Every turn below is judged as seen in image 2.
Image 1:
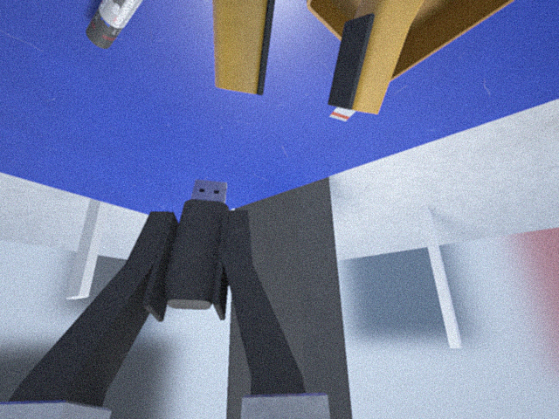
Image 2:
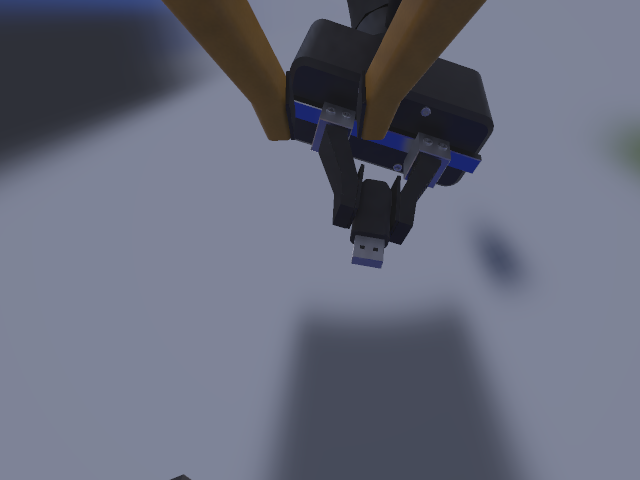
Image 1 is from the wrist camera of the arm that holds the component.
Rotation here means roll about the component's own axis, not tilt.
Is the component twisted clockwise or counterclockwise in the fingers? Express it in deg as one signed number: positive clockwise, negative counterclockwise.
-10
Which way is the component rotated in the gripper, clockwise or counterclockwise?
counterclockwise
